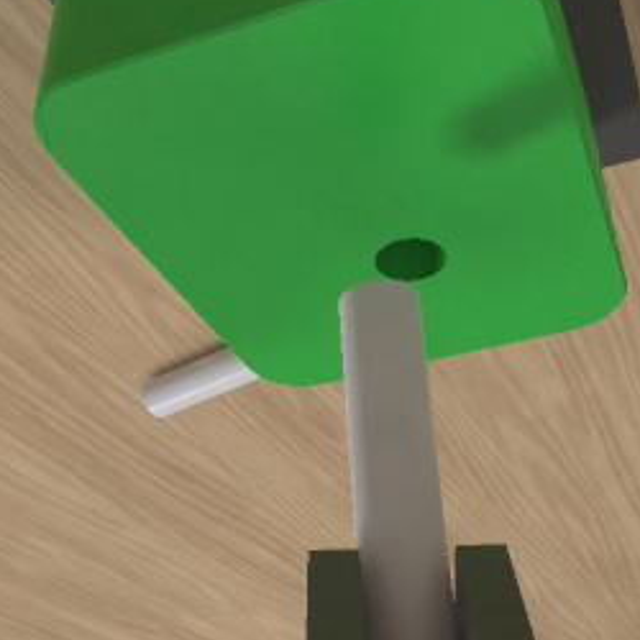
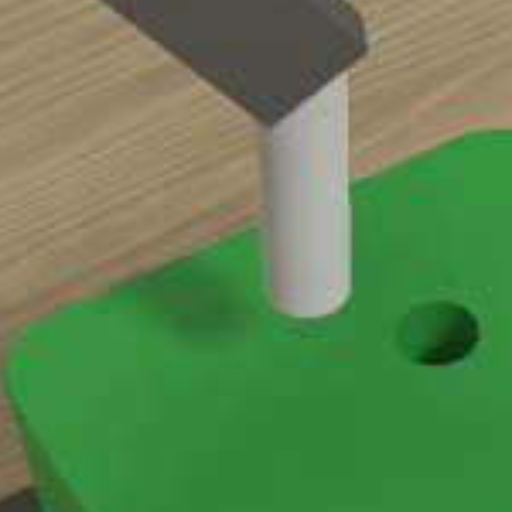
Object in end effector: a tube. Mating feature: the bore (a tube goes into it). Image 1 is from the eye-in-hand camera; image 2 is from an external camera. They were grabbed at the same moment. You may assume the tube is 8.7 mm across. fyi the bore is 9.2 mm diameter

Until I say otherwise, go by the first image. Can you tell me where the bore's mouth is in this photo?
[410, 260]
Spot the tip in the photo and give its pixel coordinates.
[379, 300]
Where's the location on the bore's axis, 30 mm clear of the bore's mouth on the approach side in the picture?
[428, 480]
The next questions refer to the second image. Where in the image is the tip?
[306, 286]
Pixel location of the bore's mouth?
[437, 333]
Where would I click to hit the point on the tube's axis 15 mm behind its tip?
[302, 169]
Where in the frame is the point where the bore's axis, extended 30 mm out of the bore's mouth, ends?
[419, 117]
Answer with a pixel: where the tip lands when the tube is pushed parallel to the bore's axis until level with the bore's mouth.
[321, 385]
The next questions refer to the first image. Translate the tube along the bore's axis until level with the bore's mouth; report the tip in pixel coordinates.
[373, 194]
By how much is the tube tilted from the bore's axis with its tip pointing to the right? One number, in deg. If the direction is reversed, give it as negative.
-2
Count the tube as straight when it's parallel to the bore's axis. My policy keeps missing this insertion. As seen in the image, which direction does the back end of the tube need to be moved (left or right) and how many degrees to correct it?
Left, 2 degrees
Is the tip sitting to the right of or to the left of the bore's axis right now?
Left
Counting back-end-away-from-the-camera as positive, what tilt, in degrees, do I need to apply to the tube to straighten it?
-5 degrees
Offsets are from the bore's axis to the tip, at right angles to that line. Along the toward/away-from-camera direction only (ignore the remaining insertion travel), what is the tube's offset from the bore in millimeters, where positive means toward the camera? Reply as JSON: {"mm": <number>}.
{"mm": 13.4}
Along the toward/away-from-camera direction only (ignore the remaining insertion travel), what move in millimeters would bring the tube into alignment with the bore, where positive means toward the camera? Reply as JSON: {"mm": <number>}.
{"mm": -13.4}
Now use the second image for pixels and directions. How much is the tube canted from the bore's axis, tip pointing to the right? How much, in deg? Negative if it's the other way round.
-5
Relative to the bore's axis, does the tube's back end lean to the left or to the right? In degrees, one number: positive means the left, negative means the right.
-5
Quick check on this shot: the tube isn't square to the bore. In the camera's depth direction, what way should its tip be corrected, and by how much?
Away from the camera, 2°
